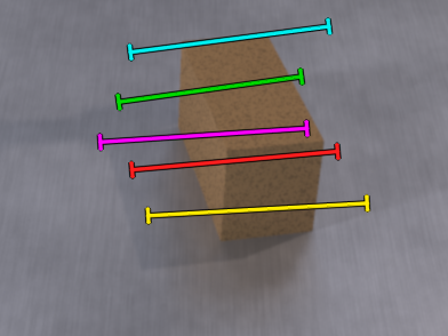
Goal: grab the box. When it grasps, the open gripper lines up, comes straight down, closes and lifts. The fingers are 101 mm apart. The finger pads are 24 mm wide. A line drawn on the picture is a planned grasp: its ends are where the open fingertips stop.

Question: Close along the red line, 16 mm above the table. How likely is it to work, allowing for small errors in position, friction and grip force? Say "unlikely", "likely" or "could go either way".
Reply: likely
